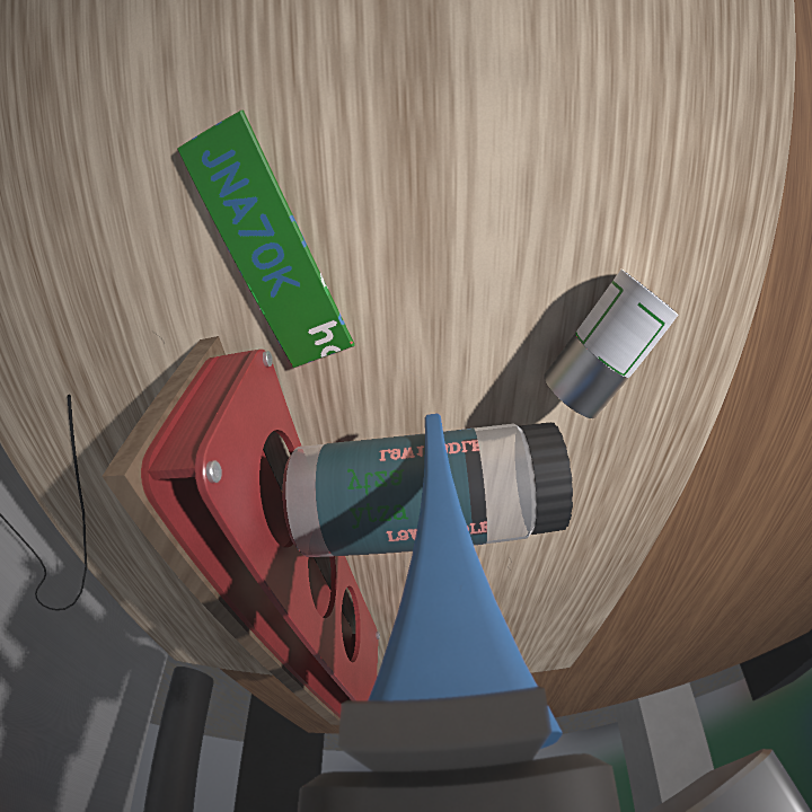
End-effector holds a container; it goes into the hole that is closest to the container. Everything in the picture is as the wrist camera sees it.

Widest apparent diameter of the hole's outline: 118 px
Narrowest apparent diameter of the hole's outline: 43 px
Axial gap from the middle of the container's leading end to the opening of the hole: 5 mm
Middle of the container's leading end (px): (301, 501)
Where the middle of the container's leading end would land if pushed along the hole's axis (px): (288, 502)
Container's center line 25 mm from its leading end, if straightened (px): (366, 496)
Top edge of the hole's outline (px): (280, 430)
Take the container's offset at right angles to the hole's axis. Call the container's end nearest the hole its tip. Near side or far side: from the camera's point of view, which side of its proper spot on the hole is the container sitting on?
Far side
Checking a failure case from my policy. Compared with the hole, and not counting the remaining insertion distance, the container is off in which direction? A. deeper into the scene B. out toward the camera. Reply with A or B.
A
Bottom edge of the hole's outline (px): (289, 547)
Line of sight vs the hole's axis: 69°
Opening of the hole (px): (284, 488)
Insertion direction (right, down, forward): [-0.99, 0.11, 0.08]
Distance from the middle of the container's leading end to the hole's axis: 7 mm
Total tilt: 0°
